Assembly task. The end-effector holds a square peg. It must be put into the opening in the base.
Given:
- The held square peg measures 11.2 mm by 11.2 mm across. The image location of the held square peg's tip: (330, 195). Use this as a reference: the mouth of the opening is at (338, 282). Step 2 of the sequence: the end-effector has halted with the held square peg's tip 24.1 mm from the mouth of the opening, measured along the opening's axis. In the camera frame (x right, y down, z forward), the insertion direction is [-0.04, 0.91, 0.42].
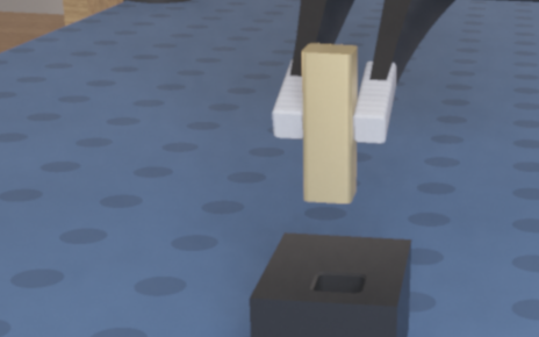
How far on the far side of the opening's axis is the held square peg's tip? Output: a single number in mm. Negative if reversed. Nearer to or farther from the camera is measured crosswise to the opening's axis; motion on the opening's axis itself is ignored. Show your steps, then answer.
Bottom at (330, 195), opening at (338, 282)
Gap along the axis ≈ 24.1 mm
Pushed straight in, it lands at (330, 289)
Its miss has a component of 7.3 px toward the camera
Scale that way ≈ 1.55 px/mm
Offset = 7.3 / 1.55 = 4.7 mm
=> -4.7
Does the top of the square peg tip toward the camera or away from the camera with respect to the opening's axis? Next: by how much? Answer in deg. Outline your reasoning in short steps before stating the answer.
Bottom at (330, 195)
30 mm back along its center line: (330, 66)
If it were straight, that would be at (330, 66)
The difference has a component of 0.0 px toward the camera
At about 0.89 px/mm, that's 0.0 / 0.89 = 0.0 mm
Its top leans asin(0.0 / 30) = 0° that way
=> 0 deg
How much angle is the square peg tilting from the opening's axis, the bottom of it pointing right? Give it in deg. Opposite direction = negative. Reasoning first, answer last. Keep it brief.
Bottom at (330, 195)
30 mm back along its center line: (330, 66)
If it were straight, that would be at (330, 66)
The difference has a component of 0.0 px left
At about 4.48 px/mm, that's 0.0 / 4.48 = 0.0 mm
Its top leans asin(0.0 / 30) = 0° that way
=> 0
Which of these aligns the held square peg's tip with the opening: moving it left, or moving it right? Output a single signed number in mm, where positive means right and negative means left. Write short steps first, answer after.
Bottom at (330, 195), opening at (338, 282)
Gap along the axis ≈ 24.1 mm
Pushed straight in, it lands at (330, 289)
Its miss has a component of 8.3 px left
Scale that way ≈ 4.05 px/mm
Offset = 8.3 / 4.05 = 2.0 mm
=> 2.0
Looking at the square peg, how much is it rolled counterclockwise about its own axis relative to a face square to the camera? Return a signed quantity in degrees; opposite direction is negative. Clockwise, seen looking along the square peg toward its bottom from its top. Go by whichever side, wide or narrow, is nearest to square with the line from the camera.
-9
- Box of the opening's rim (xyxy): [311, 272, 365, 292]
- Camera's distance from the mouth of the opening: 26.7 cm
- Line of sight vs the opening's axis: 68 deg
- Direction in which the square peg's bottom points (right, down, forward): [-0.04, 0.91, 0.42]
